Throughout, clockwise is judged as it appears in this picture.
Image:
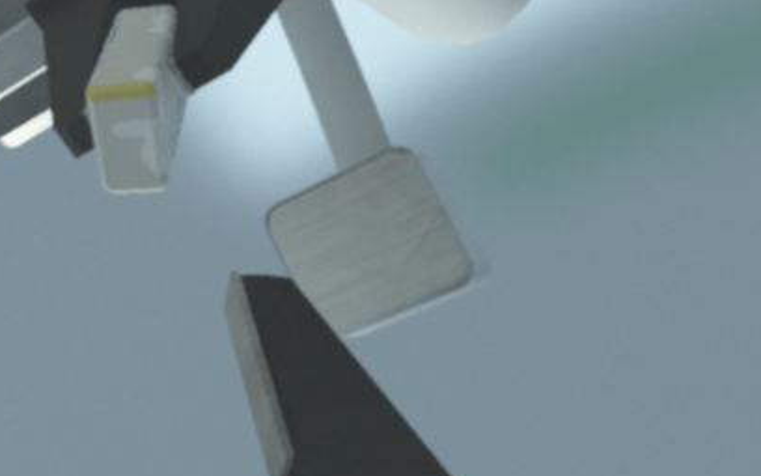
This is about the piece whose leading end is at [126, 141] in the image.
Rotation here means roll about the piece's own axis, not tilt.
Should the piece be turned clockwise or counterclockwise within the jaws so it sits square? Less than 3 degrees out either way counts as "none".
counterclockwise

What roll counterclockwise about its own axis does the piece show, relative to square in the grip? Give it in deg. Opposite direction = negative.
-27
